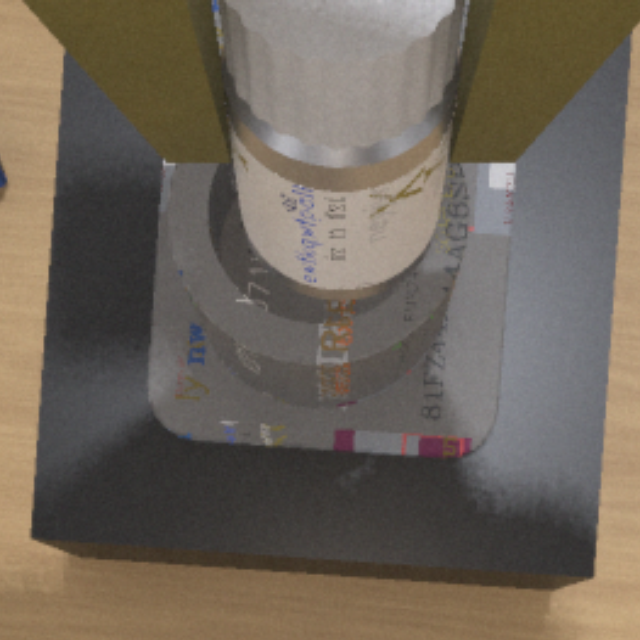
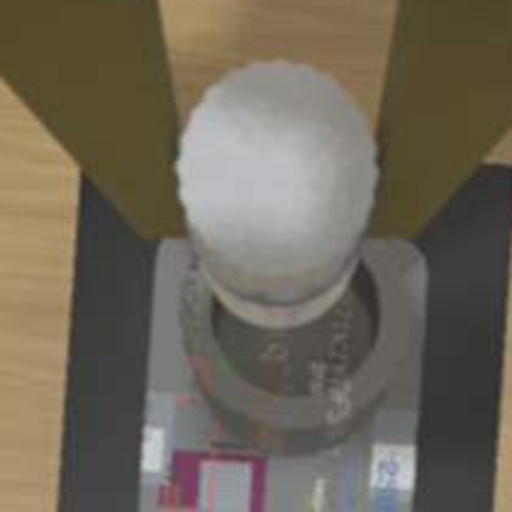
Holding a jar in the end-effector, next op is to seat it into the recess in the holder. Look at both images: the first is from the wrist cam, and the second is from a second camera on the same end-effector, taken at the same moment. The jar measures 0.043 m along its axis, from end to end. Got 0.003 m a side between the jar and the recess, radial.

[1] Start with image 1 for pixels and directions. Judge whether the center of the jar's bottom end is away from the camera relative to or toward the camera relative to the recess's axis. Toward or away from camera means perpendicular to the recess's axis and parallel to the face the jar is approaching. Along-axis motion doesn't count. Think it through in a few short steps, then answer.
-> Image 1: leading end at (340, 219), recess at (318, 213)
Image 2: leading end at (278, 253), recess at (295, 312)
Let g be the gap along the axis, d the offset away from image 1's camera, and s the offset to the right in image 1
s ≈ 3.0 mm
In image 1 it looks -1.0 mm out along the axis: 0.38 g + 0.92 d - 0.02 s = -1.0
In image 2 it looks 9.3 mm out along the axis: 0.35 g - 0.93 d - 0.08 s = 9.3
Solving: g = 11.7 mm, d = -5.9 mm
Answer: Toward
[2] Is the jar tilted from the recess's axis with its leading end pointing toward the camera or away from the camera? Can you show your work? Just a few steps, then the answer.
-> Leading end at (340, 219)
30 mm back along its center line: (341, 51)
If it were straight, that would be at (339, 104)
The difference has a component of 56.1 px away from the camera
At about 9.51 px/mm, that's 56.1 / 9.51 = 5.9 mm
Its top leans asin(5.9 / 30) = 11° that way, so its leading end points toward the camera
Answer: Toward
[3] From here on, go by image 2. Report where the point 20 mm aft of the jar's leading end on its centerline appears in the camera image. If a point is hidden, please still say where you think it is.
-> (278, 221)
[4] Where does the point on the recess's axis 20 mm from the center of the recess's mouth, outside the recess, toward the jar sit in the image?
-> (298, 266)
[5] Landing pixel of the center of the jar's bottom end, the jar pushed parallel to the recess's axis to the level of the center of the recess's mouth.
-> (278, 281)
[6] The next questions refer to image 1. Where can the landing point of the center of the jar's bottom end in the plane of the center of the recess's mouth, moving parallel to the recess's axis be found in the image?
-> (340, 252)
